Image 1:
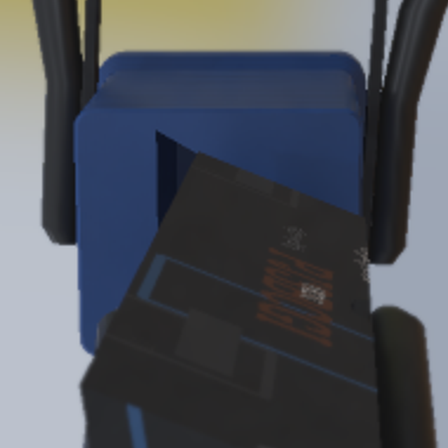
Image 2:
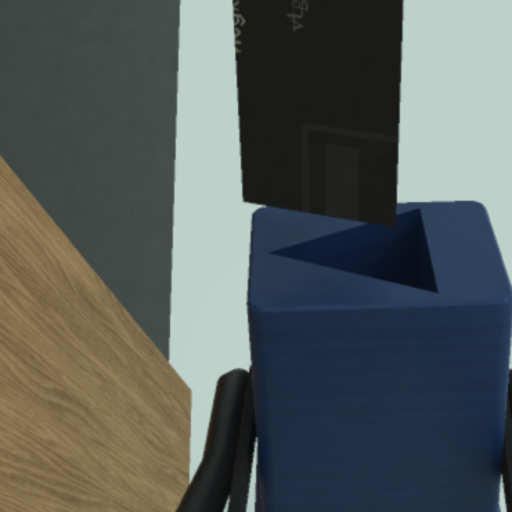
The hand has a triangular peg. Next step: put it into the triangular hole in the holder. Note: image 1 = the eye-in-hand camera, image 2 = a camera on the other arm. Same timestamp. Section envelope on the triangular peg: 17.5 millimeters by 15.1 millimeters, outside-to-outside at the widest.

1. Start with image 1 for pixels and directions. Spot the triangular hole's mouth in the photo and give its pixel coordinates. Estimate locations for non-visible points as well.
(218, 235)

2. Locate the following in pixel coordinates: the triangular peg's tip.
(262, 232)

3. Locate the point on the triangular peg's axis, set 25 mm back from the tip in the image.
(251, 284)

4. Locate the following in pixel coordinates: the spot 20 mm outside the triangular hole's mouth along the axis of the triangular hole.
(210, 278)

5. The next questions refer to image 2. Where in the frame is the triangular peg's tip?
(334, 195)

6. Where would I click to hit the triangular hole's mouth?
(375, 249)

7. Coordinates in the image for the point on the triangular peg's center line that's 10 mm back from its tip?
(334, 108)

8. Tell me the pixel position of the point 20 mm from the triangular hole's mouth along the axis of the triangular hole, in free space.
(374, 80)

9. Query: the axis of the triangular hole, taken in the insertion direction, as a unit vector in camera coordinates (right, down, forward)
[0.00, 0.82, 0.57]

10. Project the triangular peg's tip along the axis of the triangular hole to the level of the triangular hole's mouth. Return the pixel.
(335, 258)

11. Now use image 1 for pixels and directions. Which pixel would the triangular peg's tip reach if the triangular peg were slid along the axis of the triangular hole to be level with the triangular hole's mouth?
(264, 217)

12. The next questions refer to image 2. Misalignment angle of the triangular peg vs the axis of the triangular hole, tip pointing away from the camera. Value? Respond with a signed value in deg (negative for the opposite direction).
1

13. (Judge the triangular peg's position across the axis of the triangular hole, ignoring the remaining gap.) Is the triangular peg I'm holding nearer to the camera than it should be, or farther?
It's nearer than it should be.

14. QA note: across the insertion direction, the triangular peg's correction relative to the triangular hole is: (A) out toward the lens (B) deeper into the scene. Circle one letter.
B

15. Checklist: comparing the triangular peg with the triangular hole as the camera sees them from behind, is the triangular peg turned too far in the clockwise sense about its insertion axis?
No

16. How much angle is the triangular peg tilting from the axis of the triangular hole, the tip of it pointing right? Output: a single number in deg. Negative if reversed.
-1

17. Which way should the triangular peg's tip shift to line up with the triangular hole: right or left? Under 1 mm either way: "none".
Right

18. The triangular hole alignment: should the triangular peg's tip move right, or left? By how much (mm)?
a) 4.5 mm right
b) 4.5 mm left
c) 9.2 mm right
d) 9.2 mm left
a
